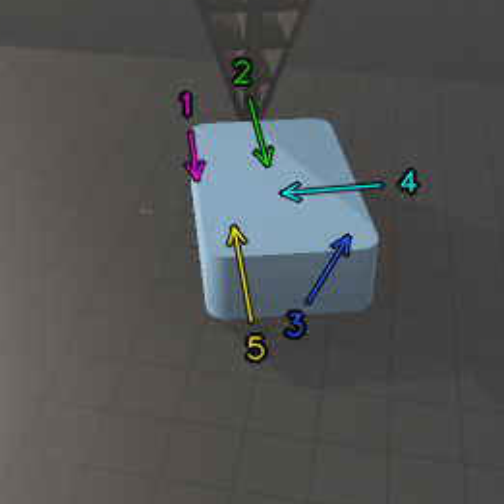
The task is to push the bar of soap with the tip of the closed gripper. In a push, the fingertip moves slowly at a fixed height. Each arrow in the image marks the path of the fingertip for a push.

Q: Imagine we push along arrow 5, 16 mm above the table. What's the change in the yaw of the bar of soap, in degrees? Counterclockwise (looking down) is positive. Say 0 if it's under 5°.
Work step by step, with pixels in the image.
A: The push goes from [251, 321] to [234, 227].
In the image, it goes mostly up.
The center of mass is at [274, 208]. Projected to the push's height, it's at [274, 200].
The push's line passes left of the center of mass.
Pushing up, left of the center of mass, turns it clockwise.
Answer: -11
